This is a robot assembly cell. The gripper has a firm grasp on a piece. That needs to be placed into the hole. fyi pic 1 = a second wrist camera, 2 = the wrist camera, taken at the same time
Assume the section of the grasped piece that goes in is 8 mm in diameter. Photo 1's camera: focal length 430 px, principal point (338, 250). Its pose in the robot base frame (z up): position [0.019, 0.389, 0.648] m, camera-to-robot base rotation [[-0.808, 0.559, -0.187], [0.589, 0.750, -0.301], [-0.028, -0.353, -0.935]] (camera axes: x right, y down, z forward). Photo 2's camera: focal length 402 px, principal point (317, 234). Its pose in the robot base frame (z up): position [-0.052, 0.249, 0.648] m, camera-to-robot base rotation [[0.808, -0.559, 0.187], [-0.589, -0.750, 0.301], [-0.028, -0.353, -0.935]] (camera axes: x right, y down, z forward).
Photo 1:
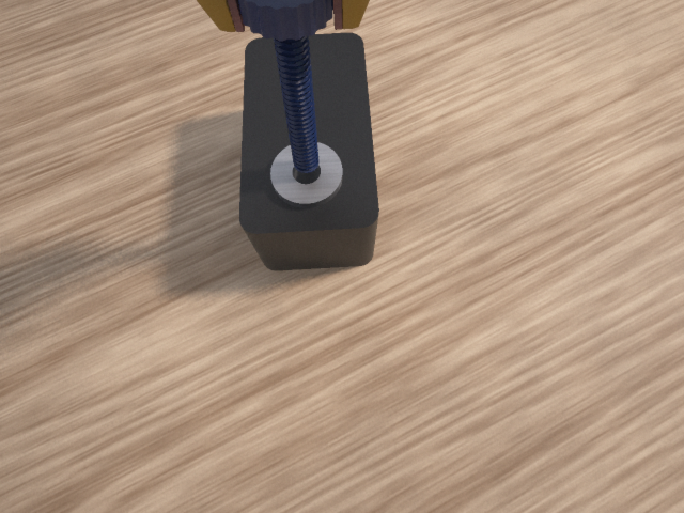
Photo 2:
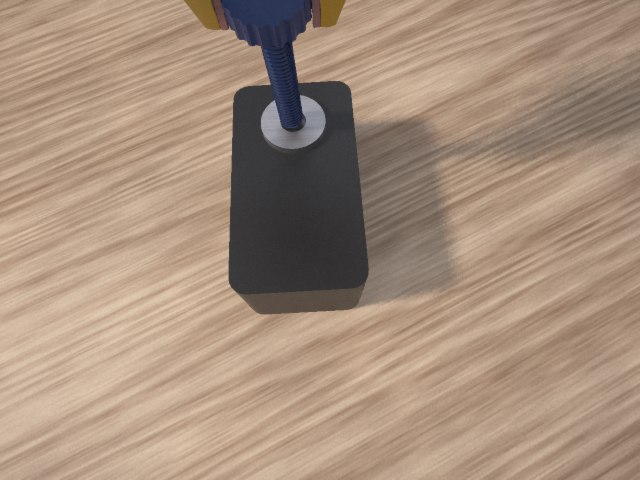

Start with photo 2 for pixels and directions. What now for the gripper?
Swing the piece's top 8.1° to the far side, pivoting on its tip. Shift the piece 0.001 m to the far side. Then guide it straight in.
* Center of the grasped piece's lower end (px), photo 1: (306, 163)
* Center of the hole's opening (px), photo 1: (306, 171)
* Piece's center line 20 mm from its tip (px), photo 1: (300, 113)
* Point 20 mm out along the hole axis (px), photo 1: (299, 131)
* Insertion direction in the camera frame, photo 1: [0.03, 0.35, 0.94]
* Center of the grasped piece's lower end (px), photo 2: (291, 118)
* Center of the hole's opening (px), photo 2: (293, 120)
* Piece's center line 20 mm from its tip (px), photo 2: (284, 83)
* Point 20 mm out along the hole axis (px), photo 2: (287, 79)
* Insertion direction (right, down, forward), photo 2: [0.03, 0.35, 0.94]
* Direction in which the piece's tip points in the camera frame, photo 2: [0.04, 0.22, 0.98]
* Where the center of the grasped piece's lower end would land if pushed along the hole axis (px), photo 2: (292, 123)
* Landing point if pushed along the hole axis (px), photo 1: (307, 168)

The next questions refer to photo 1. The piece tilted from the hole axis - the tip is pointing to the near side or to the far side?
Near side

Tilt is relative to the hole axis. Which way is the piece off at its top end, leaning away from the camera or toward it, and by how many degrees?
Away from the camera, 8.0°
